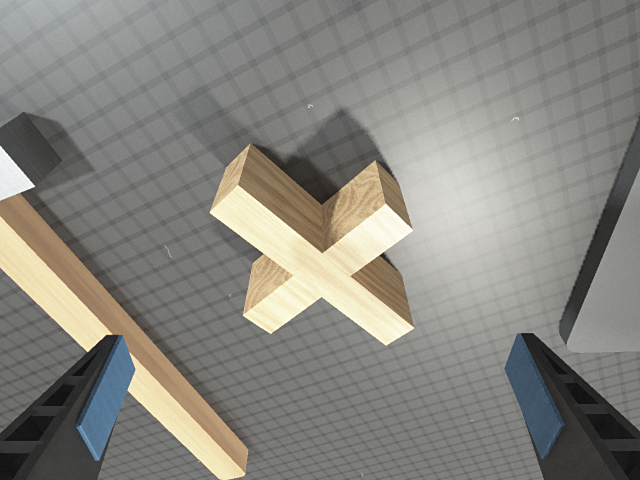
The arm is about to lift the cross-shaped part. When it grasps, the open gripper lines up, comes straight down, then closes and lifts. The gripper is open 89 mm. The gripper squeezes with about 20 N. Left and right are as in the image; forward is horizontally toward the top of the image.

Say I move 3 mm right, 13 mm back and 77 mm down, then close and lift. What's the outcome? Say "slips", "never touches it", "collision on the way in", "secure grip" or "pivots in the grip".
secure grip
